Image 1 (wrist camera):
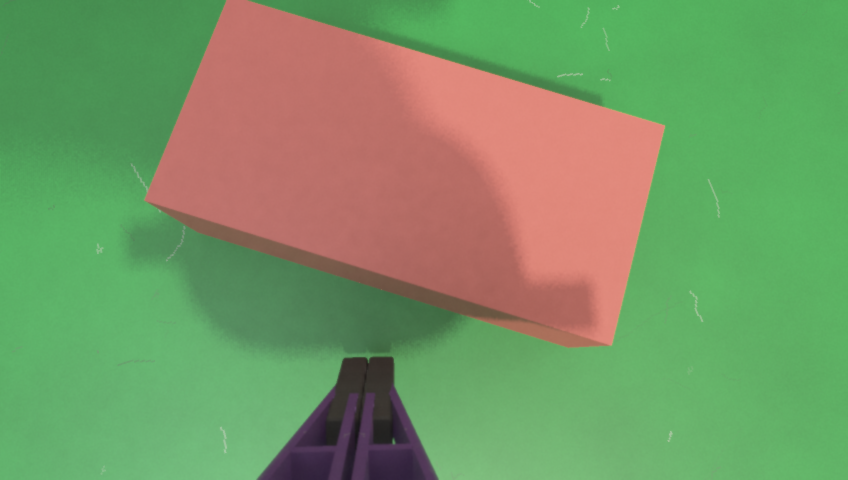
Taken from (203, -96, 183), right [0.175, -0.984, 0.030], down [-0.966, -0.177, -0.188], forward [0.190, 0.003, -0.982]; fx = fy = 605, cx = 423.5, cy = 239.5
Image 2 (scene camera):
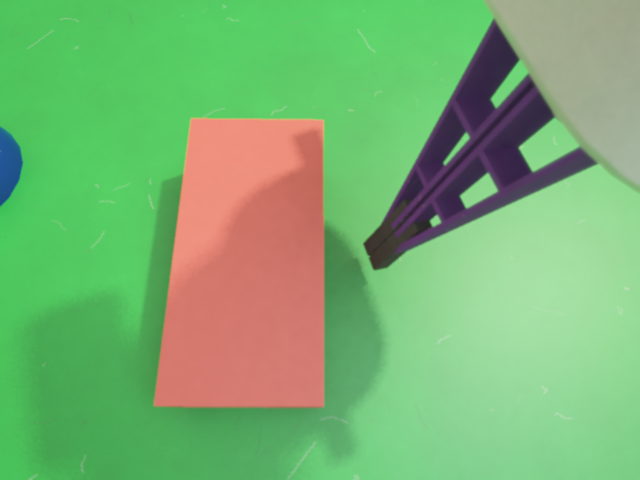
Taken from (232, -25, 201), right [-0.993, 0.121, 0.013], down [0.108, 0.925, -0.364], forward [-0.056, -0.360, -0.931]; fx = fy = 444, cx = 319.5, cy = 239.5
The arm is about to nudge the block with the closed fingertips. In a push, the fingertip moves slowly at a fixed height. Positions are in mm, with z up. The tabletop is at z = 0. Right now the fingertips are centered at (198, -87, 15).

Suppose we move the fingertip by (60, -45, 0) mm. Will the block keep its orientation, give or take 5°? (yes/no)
no

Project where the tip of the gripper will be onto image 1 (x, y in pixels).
(562, 191)

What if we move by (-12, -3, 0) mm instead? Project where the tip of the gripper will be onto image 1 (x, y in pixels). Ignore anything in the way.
(372, 416)

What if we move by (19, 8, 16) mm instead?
(346, 292)

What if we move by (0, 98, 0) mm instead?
(16, 306)
